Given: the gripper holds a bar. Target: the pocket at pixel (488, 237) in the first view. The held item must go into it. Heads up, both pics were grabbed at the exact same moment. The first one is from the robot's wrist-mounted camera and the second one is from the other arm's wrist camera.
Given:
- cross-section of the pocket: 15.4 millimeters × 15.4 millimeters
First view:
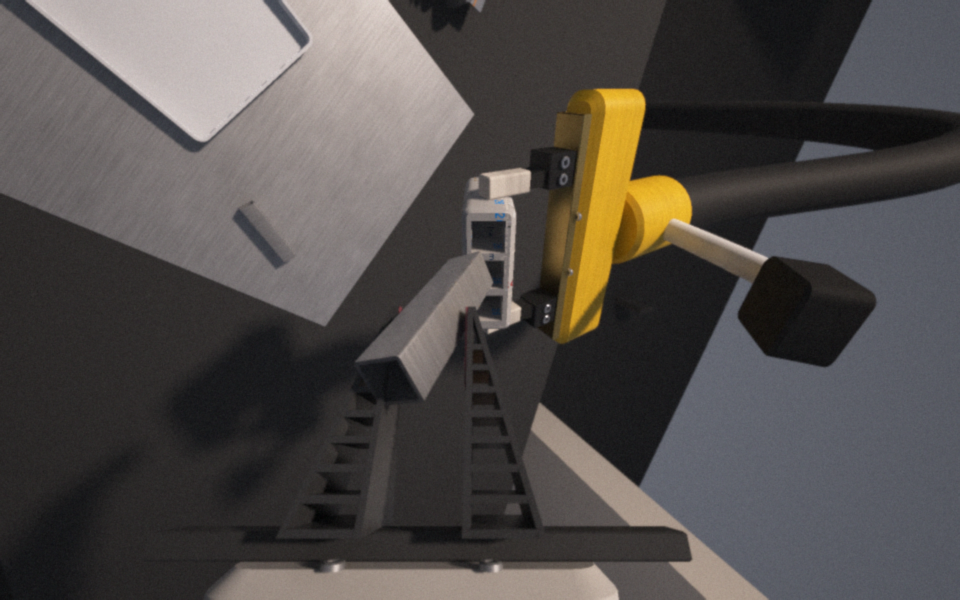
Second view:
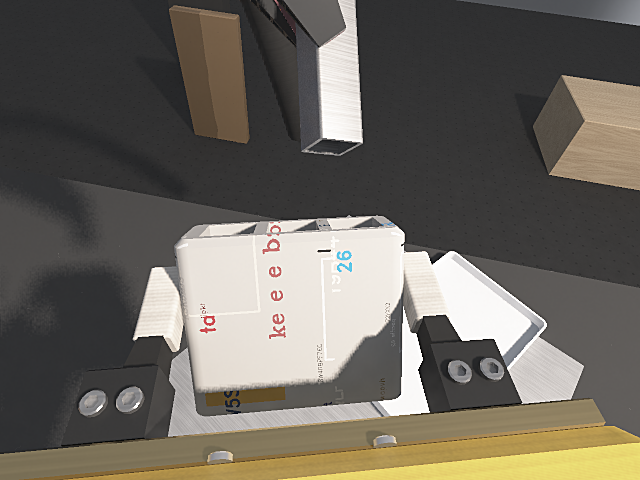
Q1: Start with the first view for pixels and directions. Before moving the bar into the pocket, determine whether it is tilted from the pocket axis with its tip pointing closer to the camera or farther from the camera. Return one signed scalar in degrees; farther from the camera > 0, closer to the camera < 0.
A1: +0.8
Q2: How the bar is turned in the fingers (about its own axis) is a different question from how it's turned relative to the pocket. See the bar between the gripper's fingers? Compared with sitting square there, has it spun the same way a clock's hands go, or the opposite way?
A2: It has spun the opposite way to a clock's hands, by 22.6°.
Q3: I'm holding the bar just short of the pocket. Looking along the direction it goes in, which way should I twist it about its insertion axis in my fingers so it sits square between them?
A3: Clockwise
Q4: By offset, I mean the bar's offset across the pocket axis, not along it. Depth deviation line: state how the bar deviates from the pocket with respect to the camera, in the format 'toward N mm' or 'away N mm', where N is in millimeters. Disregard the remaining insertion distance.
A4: away 5.5 mm
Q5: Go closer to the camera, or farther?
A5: Closer.
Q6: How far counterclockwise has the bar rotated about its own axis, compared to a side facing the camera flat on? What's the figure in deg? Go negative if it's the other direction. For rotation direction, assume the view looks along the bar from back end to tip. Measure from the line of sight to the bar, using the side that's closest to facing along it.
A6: -34.4
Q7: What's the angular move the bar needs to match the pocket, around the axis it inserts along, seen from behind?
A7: 22.7 degrees clockwise
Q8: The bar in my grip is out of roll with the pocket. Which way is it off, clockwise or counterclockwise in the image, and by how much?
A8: Counterclockwise, by 22.7°.
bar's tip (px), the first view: (470, 272)
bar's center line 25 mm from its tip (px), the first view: (447, 302)
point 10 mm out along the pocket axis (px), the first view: (488, 246)
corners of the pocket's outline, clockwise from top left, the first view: (471, 221), (505, 221), (504, 253), (471, 253)
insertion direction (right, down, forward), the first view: [0.00, -0.53, 0.85]
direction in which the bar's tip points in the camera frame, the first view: [0.30, -0.49, 0.82]
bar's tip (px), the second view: (331, 147)
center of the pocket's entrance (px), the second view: (353, 222)
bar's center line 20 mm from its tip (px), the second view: (328, 85)
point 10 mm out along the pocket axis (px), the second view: (353, 190)
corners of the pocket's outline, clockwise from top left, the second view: (326, 219), (372, 217), (384, 226), (332, 229)
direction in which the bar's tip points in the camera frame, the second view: [0.05, 1.00, -0.05]
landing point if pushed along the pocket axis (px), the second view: (333, 219)
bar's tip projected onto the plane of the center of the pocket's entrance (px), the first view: (471, 248)
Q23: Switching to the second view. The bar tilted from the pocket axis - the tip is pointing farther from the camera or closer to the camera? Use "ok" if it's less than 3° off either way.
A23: closer
